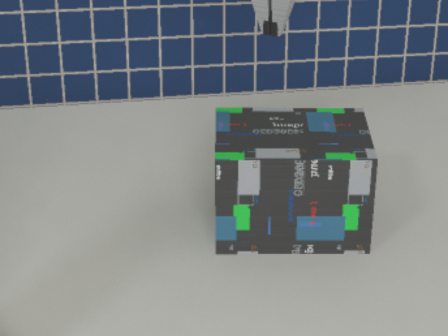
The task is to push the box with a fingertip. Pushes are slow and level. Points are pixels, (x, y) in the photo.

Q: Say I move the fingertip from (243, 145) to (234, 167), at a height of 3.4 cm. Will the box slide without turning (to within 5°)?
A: No.

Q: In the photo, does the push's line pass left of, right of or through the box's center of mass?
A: Left of it
